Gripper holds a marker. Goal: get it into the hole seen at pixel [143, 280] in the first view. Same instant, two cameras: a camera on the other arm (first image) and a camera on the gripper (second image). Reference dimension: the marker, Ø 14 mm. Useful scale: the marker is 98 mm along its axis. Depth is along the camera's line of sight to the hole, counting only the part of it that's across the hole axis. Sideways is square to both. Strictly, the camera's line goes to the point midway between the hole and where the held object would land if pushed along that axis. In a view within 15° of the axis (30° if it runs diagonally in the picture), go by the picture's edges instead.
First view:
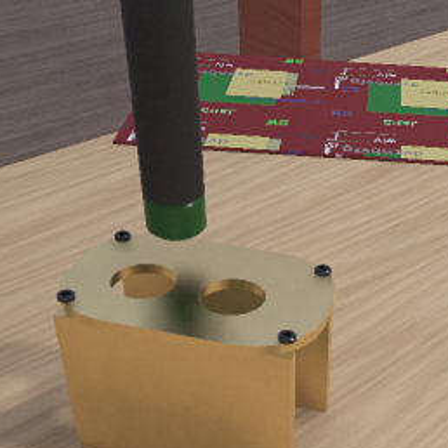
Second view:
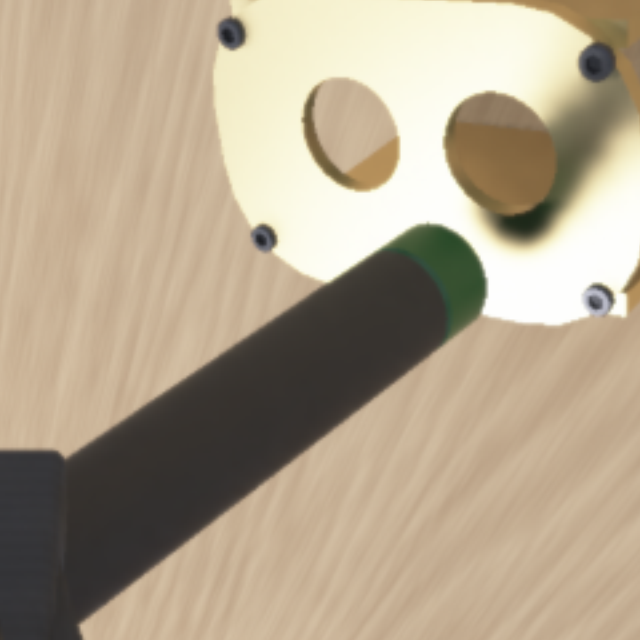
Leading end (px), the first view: (176, 227)
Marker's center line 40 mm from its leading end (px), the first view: (161, 54)
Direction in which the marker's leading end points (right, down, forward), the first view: [-0.06, 0.73, 0.69]
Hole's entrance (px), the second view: (498, 154)
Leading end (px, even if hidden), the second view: (443, 273)
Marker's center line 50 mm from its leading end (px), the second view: (173, 467)
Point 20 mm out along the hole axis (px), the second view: (405, 227)
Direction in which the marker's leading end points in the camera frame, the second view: [0.66, -0.52, 0.54]
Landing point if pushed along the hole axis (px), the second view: (477, 244)
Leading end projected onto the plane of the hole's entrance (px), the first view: (179, 257)

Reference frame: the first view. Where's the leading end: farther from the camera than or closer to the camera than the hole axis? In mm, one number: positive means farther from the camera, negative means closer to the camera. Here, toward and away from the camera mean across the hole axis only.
9.4

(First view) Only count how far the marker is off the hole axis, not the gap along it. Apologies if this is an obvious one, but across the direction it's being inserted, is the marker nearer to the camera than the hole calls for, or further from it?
further

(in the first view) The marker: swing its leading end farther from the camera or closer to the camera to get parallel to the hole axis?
Closer

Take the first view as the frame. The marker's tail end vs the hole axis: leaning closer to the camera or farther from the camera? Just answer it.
Closer

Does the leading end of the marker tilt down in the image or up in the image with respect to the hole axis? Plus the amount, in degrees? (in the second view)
Down, 3°

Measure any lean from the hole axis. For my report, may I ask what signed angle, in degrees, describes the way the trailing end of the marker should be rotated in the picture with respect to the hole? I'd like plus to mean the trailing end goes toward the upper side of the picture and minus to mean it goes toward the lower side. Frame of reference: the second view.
-3°
